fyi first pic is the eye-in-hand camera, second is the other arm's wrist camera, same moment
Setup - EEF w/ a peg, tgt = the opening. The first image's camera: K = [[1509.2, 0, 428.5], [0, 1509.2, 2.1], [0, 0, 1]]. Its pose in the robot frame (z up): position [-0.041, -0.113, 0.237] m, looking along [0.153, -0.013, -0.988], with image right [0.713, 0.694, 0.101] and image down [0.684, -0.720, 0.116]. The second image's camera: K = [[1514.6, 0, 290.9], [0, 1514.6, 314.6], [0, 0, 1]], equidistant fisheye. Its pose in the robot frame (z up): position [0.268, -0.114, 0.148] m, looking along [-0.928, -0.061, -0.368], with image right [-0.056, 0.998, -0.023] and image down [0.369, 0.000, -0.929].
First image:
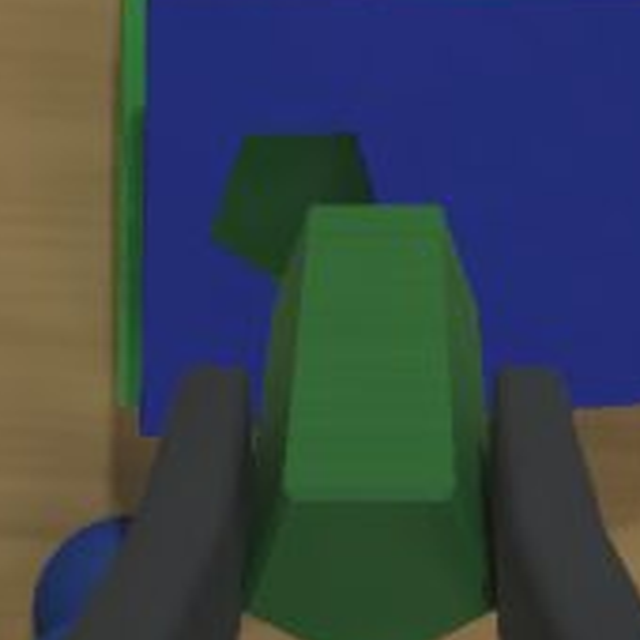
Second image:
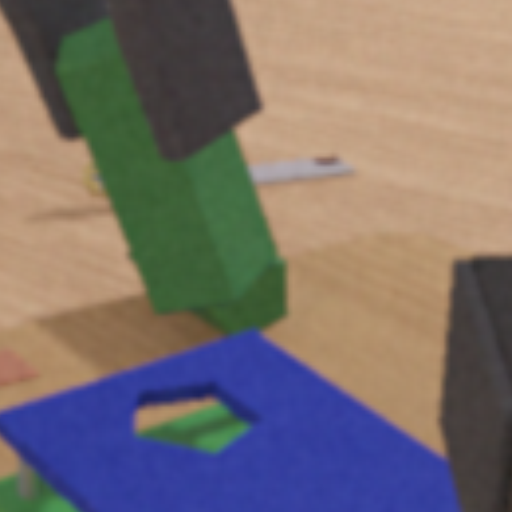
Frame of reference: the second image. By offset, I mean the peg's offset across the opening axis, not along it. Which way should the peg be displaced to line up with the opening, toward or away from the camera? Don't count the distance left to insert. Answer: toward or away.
away
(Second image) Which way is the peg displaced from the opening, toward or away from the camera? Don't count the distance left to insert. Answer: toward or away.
toward
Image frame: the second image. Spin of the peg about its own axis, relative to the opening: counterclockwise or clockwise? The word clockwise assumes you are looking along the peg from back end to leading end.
counterclockwise
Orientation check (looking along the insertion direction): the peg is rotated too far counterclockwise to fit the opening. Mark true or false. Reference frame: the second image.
True
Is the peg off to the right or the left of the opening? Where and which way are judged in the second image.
It's off to the right.
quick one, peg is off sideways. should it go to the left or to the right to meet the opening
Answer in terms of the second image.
to the left
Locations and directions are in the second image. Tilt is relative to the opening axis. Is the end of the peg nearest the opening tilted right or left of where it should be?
right
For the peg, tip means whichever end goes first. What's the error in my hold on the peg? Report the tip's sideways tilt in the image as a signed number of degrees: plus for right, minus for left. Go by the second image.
21°
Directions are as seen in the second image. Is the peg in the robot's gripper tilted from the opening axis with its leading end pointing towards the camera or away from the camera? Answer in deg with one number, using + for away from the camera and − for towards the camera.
1
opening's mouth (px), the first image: (298, 209)
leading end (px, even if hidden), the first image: (375, 275)
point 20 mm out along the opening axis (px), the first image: (323, 246)
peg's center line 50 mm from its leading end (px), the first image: (369, 575)
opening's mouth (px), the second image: (192, 415)
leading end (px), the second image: (211, 280)
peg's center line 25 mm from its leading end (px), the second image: (166, 162)
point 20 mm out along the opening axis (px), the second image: (196, 326)
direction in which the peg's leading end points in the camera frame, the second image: [0.30, 0.83, 0.48]
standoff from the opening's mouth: 32 mm
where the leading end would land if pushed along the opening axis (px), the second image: (204, 426)
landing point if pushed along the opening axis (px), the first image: (329, 211)
